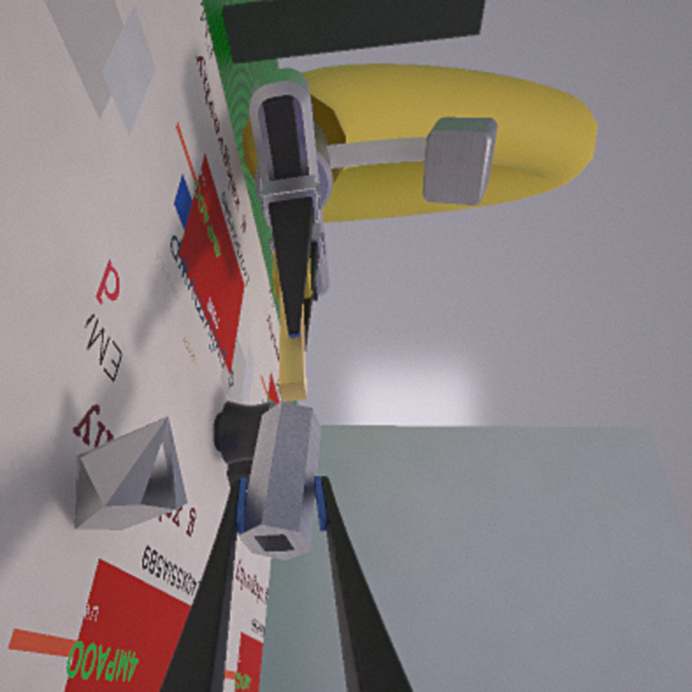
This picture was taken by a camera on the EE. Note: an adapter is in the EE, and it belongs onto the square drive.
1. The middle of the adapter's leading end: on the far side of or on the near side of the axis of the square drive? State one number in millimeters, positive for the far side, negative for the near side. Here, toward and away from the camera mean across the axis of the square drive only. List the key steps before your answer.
Leading end at [291, 420], square drive at [292, 392]
Gap along the axis ≈ 11.6 mm
Pushed straight on, it lands at [291, 397]
Its miss has a component of 5.5 px to the far side
Scale that way ≈ 1.85 px/mm
Offset = 5.5 / 1.85 = 3.0 mm
=> +3.0

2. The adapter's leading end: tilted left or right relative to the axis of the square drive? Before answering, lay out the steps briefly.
Leading end at [291, 420]
30 mm back along its center line: [281, 491]
If it were straight, that would be at [292, 492]
The difference has a component of 10.4 px left
At about 3.14 px/mm, that's 10.4 / 3.14 = 3.3 mm
Its tail end leans asin(3.3 / 30) = 6° that way, so its leading end points right
=> right

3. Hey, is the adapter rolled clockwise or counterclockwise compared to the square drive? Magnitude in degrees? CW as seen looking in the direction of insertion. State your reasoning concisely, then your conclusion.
Across its leading end, its midline runs from [267, 424] to [316, 417]
Matched to the square drive, that would run from [266, 421] to [317, 420]
So it's rolled about 11° counterclockwise
=> counterclockwise, 11°
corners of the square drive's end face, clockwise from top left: [278, 384], [303, 381], [306, 399], [282, 401]
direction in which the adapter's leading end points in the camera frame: [0.12, -0.72, 0.69]
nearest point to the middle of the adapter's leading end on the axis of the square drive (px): [292, 415]
